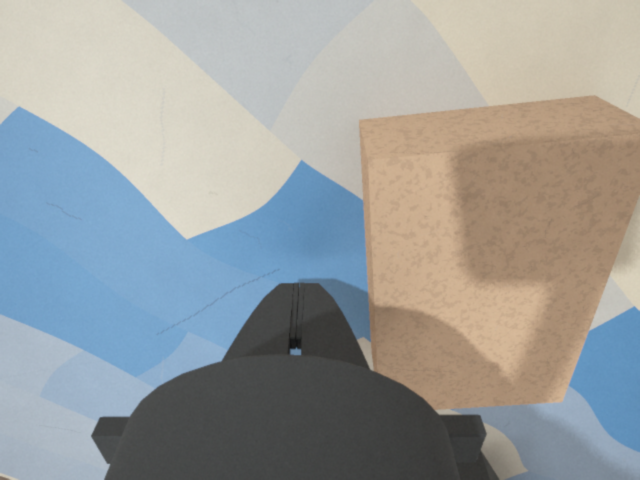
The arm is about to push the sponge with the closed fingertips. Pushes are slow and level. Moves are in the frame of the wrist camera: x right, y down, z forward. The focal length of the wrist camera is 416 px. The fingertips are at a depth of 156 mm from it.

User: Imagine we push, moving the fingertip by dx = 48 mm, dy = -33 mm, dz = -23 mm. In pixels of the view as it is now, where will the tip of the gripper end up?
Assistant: [446, 191]

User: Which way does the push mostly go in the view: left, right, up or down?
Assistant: right

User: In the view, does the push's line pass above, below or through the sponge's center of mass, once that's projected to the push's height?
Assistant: Above it

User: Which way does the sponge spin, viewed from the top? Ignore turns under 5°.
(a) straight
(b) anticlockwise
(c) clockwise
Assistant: c
